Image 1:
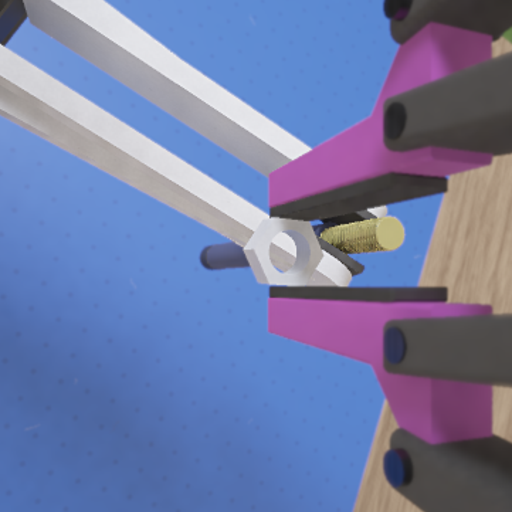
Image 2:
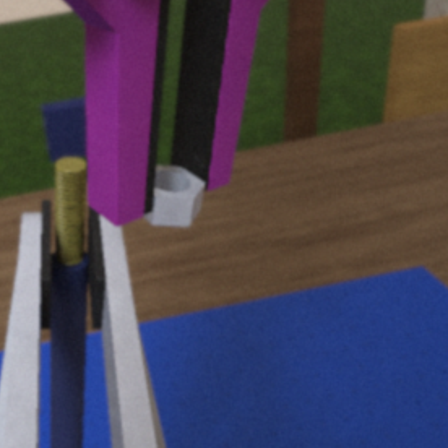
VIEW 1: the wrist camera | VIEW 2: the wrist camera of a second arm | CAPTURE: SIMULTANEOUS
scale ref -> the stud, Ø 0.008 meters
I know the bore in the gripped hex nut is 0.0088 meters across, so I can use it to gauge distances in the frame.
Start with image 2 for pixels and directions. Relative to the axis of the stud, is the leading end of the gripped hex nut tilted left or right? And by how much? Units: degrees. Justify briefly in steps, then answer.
Leading end at [164, 208]
10 mm back along its center line: [171, 167]
If it were straight, that would be at [168, 167]
The difference has a component of 2.4 px right
At about 4.99 px/mm, that's 2.4 / 4.99 = 0.5 mm
Its back end leans asin(0.5 / 10) = 3° that way, so its leading end points left
Answer: 3° left
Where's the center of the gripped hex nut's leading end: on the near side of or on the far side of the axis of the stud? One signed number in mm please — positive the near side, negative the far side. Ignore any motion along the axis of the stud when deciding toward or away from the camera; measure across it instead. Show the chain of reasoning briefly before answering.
Image 2: leading end at [164, 208], stud at [71, 163]
Image 1: leading end at [277, 252], stud at [390, 233]
Let g be the gap along the axis, d the offset away from image 2's camera, and s the offset to the right in image 2
s ≈ 21.8 mm
In image 2 it looks -9.1 mm out along the axis: 0.88 g + 0.47 d - 0.04 s = -9.1
In image 1 it looks 0.8 mm across the axis (down is positive): 0.75 d + 0.67 s = 0.8
Solving: g = 0.5 mm, d = -18.4 mm
Answer: 18.4
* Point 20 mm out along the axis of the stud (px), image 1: [448, 225]
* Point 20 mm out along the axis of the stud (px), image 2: [72, 88]
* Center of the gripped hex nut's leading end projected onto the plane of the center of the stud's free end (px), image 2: [164, 211]
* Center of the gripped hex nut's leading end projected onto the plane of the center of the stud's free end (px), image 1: [275, 252]
